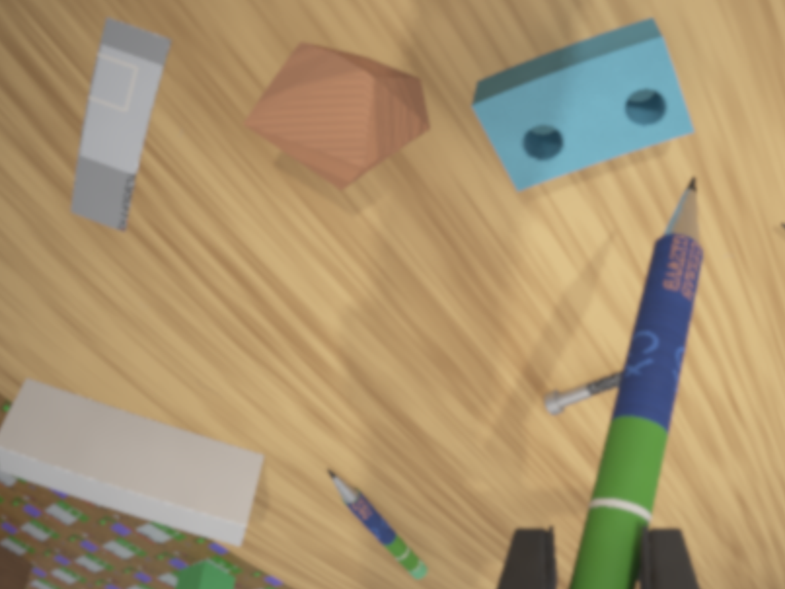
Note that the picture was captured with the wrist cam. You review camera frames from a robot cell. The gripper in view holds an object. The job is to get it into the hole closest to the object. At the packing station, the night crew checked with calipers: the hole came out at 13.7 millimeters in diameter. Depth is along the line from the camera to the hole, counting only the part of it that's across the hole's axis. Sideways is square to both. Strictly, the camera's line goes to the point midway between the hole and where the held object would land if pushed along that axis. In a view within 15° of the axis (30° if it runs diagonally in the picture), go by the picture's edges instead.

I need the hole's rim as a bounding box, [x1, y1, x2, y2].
[625, 89, 666, 126]

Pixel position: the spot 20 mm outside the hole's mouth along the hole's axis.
(653, 133)

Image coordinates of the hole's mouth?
(645, 108)

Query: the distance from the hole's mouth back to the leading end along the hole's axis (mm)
44.8

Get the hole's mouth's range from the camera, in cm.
23.0 cm

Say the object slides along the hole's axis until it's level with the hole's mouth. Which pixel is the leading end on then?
(669, 113)

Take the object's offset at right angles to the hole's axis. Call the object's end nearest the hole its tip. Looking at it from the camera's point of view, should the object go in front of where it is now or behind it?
front

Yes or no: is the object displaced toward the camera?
No

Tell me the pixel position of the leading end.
(693, 178)

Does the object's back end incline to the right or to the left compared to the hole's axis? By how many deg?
20° left

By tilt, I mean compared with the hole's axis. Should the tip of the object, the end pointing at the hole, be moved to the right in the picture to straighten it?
No

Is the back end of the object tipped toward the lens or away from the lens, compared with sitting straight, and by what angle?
Away from the lens, 6°

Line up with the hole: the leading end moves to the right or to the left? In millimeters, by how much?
6.9 mm left

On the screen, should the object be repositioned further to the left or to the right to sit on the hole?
It should be repositioned further to the left.

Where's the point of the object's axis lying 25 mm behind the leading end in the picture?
(680, 240)
